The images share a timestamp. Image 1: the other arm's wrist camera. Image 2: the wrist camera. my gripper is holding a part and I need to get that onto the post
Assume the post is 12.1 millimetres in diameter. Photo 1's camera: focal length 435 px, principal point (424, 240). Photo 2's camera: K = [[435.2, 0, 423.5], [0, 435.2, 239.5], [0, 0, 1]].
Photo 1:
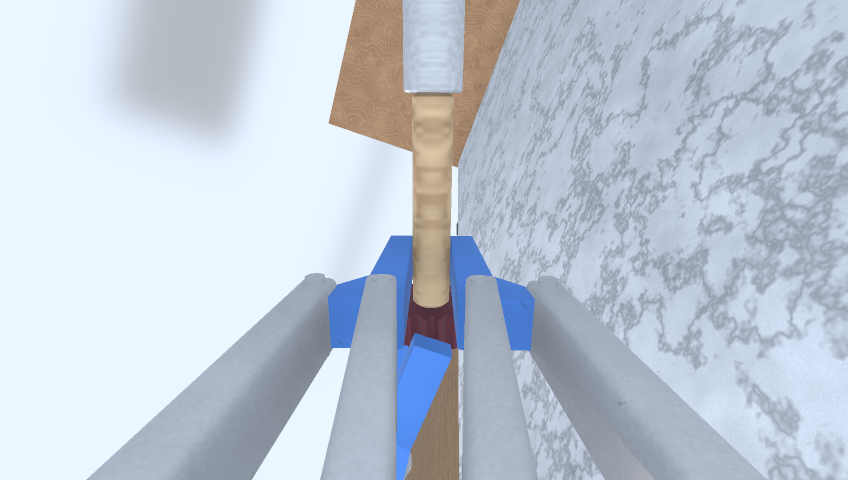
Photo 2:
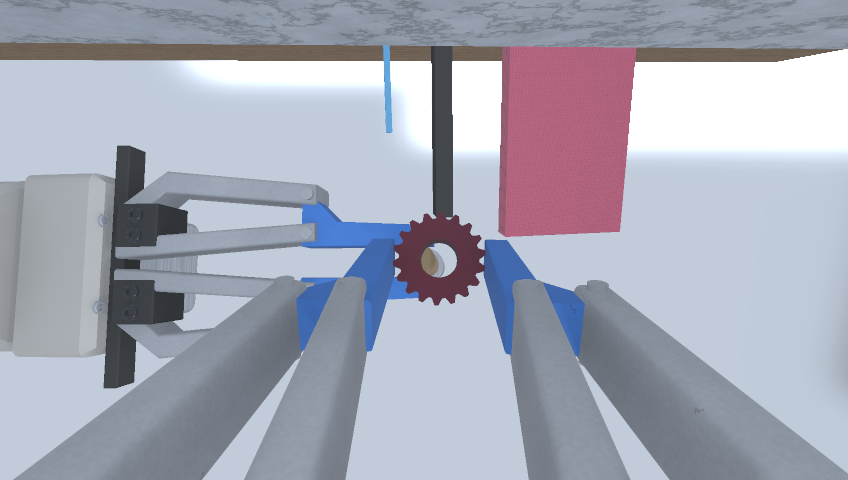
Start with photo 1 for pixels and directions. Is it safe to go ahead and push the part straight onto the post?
No. Shift the part 7.6 mm closer to the camera. Then guide it straight on.
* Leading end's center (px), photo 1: (429, 298)
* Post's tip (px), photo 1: (430, 301)
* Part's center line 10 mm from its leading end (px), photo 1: (430, 323)
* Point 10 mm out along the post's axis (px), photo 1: (430, 328)
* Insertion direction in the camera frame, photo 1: [0.00, -0.95, -0.30]
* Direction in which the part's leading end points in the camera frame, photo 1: [-0.03, -0.95, -0.32]
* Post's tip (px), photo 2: (417, 259)
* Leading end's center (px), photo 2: (439, 260)
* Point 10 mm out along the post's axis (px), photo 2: (415, 258)
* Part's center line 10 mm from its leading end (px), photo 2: (439, 258)
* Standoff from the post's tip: 2.5 mm
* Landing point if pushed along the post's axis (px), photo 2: (439, 261)
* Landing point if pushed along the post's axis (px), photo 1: (429, 291)

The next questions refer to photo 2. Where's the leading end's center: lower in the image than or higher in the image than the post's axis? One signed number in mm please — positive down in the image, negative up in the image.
0.4

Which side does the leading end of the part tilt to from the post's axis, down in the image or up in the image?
Down

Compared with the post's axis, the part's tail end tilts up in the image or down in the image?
Up
